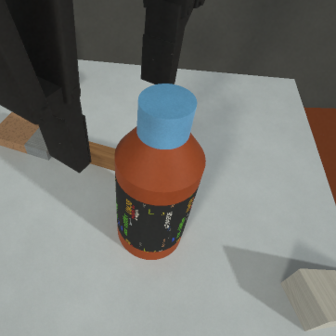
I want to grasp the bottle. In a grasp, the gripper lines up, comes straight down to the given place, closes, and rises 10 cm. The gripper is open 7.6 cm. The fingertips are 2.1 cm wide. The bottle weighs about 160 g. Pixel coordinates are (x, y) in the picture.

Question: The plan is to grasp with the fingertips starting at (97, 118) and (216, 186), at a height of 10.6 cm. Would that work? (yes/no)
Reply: yes
